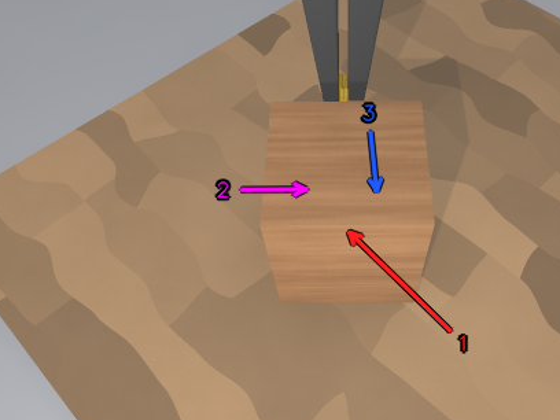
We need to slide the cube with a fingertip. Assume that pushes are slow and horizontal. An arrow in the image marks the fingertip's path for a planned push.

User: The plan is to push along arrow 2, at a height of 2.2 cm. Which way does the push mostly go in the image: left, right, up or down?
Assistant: right

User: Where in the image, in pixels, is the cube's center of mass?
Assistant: [346, 208]

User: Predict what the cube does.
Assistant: It slides, and turns clockwise by about 15° (seen from above).
